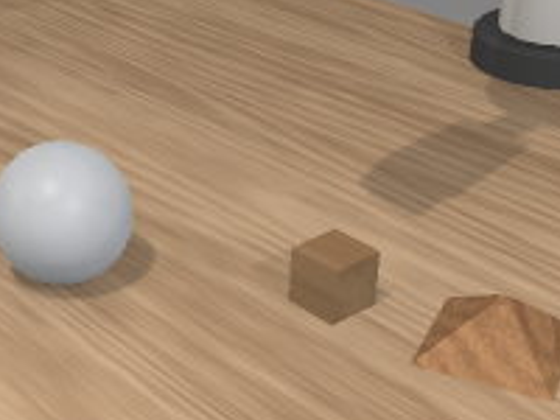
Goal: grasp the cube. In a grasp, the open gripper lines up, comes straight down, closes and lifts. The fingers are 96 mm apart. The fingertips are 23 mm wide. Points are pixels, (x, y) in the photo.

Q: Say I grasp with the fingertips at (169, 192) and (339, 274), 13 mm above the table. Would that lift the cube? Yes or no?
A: No
